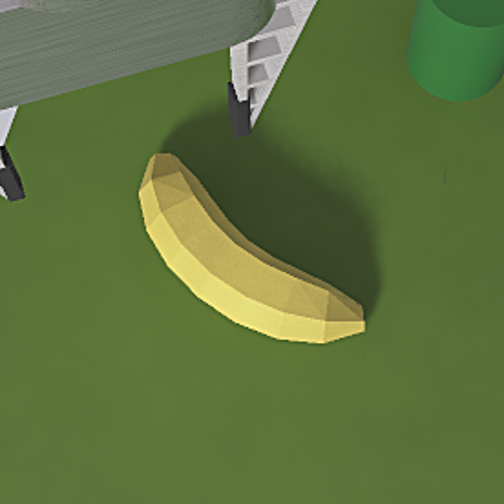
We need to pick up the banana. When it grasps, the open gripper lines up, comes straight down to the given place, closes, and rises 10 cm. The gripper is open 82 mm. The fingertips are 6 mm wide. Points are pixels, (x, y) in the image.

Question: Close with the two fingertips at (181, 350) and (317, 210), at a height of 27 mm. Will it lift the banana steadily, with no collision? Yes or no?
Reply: No
